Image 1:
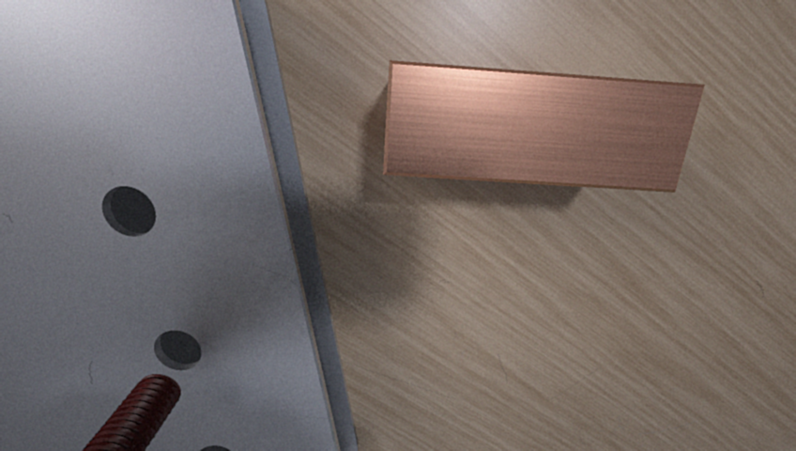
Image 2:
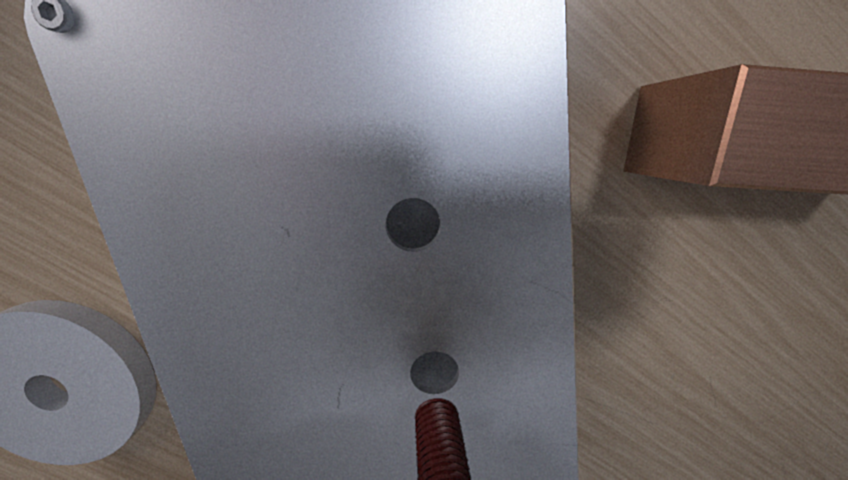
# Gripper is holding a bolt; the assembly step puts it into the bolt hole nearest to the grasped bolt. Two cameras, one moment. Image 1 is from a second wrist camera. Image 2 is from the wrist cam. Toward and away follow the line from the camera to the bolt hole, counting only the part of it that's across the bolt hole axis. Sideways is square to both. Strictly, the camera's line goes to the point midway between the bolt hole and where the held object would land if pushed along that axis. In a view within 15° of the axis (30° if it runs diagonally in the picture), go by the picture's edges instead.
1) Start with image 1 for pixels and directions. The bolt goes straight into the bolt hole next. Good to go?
Not yet. Tilt the bolt's rear end 4° to the left, pivoting on its tip. Move the bolt 2 mm to the left and 3 mm toward the viewer. Then push it straight in.
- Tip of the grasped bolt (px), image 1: [160, 389]
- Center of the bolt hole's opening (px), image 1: [177, 350]
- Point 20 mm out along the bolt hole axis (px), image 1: [101, 432]
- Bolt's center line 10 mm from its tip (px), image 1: [125, 437]
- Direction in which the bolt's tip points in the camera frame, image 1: [-0.06, -0.34, 0.94]
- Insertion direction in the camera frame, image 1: [-0.03, -0.27, 0.96]
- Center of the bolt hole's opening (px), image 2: [434, 373]
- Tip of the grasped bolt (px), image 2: [436, 414]
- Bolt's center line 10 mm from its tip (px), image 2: [442, 465]
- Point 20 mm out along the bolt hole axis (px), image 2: [443, 460]
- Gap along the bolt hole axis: 7 mm
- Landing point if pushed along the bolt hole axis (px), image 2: [434, 389]
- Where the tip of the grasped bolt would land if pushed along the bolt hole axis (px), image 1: [180, 366]

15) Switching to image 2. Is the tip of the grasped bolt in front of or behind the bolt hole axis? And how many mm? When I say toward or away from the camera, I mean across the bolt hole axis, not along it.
4 mm behind
